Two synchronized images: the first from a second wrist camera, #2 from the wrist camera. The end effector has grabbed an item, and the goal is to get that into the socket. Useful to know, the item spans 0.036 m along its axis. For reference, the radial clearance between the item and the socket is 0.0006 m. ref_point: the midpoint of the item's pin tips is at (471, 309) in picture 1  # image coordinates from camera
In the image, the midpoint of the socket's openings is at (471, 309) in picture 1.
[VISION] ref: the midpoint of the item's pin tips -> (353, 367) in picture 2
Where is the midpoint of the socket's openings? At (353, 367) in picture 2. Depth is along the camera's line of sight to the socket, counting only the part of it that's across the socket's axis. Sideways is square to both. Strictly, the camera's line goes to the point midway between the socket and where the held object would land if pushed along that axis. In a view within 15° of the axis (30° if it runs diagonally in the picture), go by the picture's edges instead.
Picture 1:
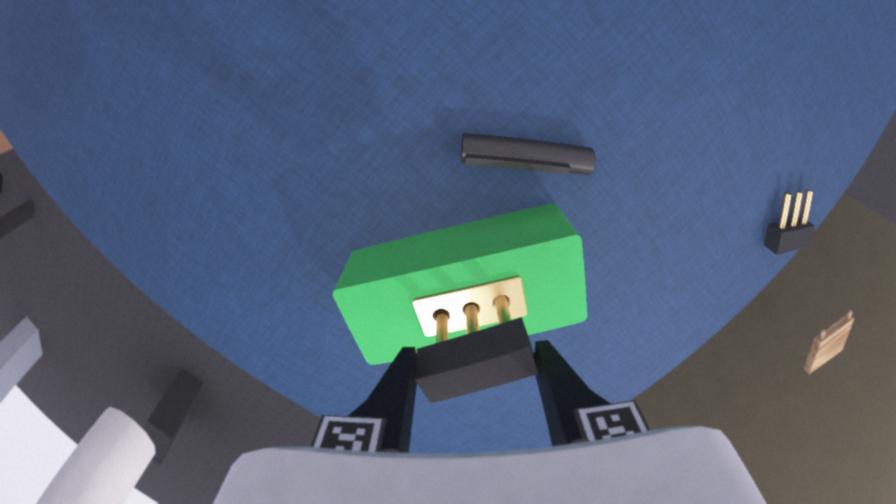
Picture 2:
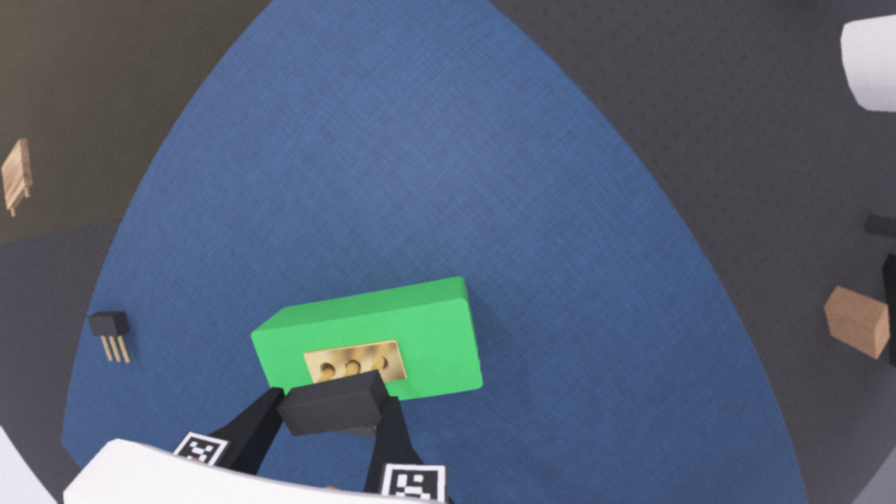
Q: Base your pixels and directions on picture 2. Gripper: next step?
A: Twist the item 6.6° clockwise, as seen from its rear end. Then slide it straight in.
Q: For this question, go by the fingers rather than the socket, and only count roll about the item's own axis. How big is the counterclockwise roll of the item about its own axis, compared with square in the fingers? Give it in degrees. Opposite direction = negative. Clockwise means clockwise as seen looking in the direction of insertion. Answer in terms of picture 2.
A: 17.9
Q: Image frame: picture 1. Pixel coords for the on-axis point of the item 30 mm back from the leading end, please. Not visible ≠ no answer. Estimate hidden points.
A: (476, 364)
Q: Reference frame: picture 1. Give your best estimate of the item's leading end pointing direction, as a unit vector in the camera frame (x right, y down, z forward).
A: [0.00, -0.46, 0.89]
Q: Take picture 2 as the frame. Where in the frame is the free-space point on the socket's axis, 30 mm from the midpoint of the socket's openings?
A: (332, 406)
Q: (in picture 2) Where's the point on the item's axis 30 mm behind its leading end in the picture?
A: (332, 406)
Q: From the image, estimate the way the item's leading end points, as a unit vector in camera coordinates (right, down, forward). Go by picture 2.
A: [0.02, -0.19, 0.98]
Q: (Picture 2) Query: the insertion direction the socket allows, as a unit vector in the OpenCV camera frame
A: [0.02, -0.19, 0.98]
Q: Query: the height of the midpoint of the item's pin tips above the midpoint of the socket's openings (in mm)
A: 0 mm
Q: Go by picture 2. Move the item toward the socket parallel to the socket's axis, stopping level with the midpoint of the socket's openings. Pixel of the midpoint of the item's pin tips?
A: (353, 366)
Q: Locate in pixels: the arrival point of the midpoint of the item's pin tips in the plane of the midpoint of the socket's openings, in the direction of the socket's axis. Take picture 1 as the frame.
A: (471, 309)
